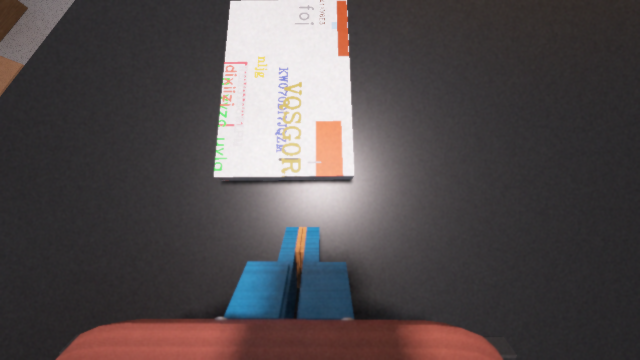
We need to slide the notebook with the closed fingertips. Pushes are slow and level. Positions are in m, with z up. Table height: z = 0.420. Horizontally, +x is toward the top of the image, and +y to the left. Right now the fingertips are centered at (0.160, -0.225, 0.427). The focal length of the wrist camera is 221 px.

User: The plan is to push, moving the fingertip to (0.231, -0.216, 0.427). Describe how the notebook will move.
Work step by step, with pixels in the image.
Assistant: The push goes from (303, 244) to (290, 127).
In the image, it goes mostly up.
The center of mass is at (287, 85).
The push's line passes through the center of mass.
Pushing up, through the center of mass, slides it with almost no turn.
Answer: It slides along with almost no turn.

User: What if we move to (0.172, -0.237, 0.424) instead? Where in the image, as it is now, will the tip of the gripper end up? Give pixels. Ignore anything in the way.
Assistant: (324, 223)

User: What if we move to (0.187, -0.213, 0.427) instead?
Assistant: (283, 197)

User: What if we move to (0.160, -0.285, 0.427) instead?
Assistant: (410, 244)
